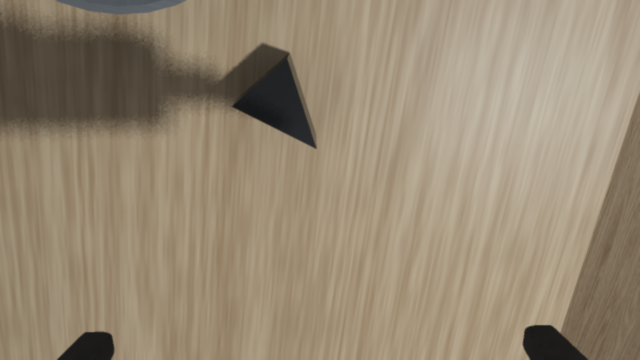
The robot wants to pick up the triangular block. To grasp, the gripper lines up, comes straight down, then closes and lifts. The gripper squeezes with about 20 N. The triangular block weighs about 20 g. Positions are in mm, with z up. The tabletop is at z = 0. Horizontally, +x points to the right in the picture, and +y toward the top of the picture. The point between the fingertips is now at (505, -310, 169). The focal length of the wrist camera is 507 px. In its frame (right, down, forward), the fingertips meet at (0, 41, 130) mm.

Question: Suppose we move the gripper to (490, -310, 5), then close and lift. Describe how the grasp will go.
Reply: The fingers miss it, and close on air.

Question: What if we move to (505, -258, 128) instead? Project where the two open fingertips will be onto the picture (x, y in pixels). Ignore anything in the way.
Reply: (139, 108) and (494, 103)

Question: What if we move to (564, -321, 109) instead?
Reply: (334, 263) and (614, 259)

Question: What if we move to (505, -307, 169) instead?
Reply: (111, 331) and (525, 325)

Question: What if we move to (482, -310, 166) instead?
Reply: (26, 337) and (430, 331)

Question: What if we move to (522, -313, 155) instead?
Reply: (192, 320) and (562, 315)

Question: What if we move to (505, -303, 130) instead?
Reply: (155, 246) and (479, 242)
